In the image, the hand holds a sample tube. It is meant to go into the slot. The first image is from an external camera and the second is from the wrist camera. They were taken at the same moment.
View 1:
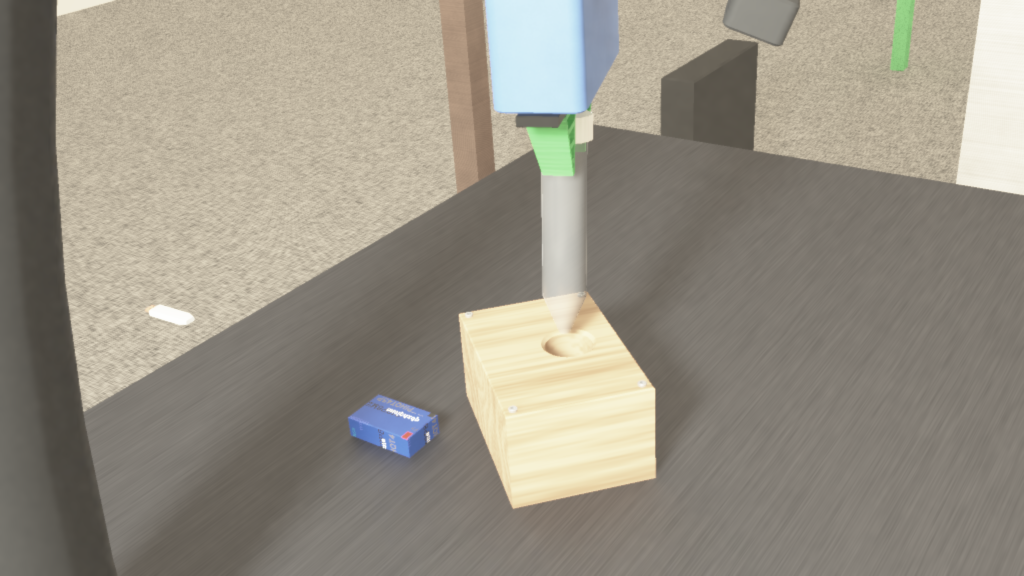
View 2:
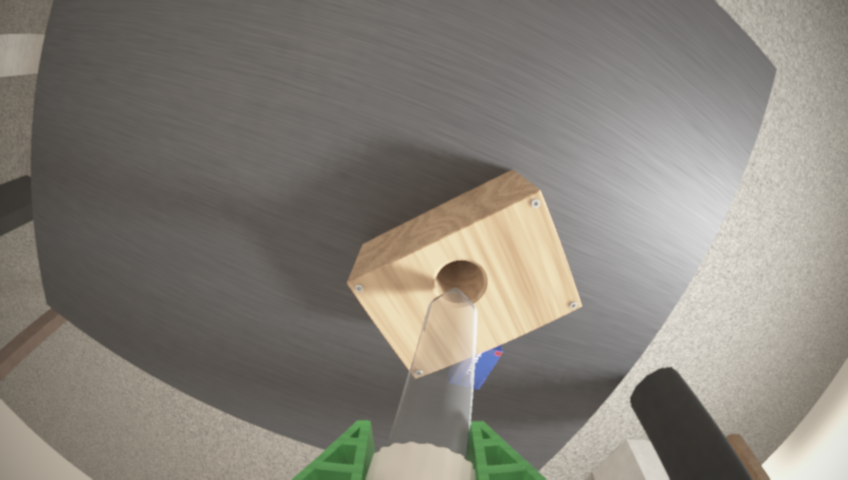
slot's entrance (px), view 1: [568, 342]
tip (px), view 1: [564, 331]
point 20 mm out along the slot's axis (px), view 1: [567, 313]
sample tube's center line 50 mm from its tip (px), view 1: [564, 251]
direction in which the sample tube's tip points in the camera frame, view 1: [0.02, 0.94, 0.33]
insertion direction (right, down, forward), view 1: [0.06, 0.88, 0.47]
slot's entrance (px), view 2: [460, 283]
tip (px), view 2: [455, 292]
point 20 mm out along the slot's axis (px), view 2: [463, 301]
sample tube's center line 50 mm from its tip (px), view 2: [446, 346]
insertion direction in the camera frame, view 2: [0.00, -0.36, 0.93]
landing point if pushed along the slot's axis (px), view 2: [454, 288]
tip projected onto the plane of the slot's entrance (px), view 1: [565, 339]

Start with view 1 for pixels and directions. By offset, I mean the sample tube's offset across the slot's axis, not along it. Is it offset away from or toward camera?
Away

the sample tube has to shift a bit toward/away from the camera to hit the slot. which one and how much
toward, 3.6 mm

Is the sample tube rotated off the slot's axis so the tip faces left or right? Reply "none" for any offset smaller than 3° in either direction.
none

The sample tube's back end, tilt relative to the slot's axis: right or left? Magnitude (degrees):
right, 2°

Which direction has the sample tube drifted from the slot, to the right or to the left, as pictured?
It has drifted to the left.

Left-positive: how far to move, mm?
-2.1 mm

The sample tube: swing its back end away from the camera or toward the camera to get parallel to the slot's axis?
toward

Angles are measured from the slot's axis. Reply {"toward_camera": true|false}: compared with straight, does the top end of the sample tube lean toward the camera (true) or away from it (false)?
{"toward_camera": false}
